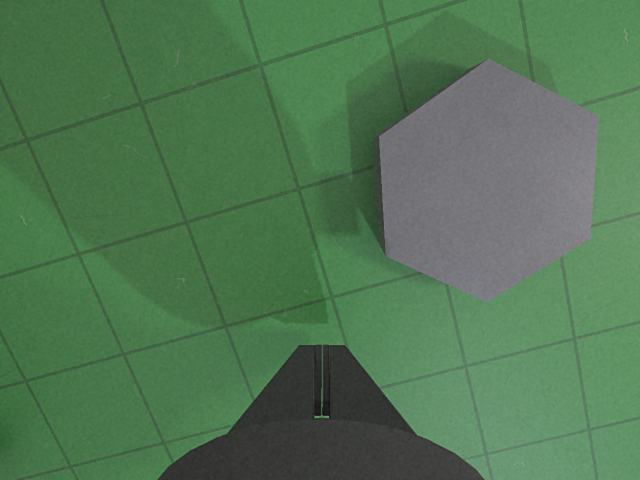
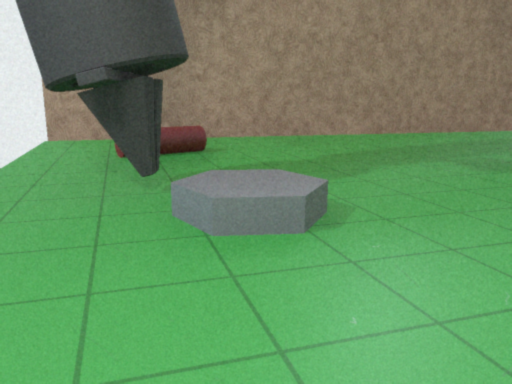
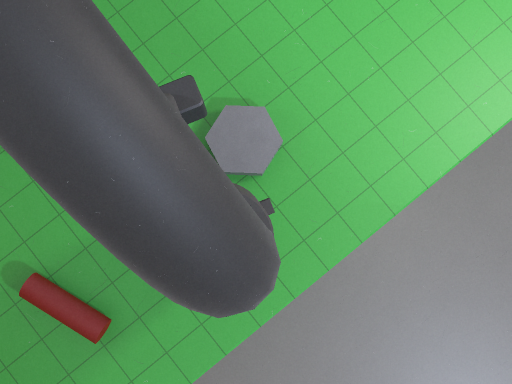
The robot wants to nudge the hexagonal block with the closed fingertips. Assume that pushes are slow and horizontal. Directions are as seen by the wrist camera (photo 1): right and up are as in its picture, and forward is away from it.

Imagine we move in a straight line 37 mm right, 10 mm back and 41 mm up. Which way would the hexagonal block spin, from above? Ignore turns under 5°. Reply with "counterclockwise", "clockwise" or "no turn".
no turn

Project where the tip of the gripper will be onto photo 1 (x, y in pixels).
[428, 240]

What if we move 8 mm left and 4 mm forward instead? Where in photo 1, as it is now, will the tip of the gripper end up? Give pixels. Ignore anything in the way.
[300, 347]

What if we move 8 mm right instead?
[342, 351]

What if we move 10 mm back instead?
[322, 359]

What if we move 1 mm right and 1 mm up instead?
[323, 349]
